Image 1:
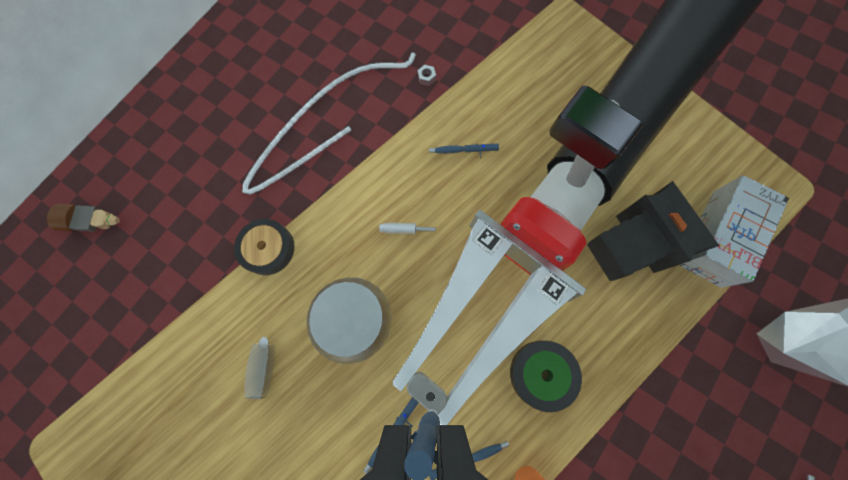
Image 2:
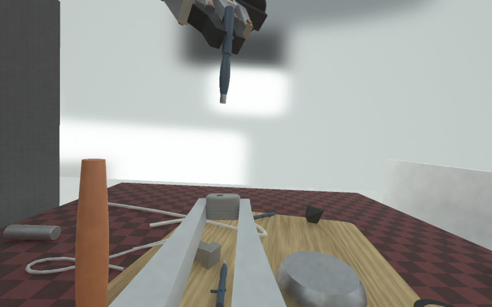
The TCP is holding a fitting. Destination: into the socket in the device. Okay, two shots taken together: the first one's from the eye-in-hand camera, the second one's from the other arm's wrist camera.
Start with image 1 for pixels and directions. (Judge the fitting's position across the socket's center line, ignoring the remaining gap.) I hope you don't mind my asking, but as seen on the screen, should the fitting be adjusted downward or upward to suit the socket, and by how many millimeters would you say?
Downward, 3.1 mm
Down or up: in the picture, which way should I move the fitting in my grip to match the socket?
down
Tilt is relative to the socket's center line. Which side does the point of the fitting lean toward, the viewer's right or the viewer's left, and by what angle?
The viewer's right, 4.2°
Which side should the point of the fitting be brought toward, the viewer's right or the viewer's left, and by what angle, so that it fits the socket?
The viewer's left, 4.2°
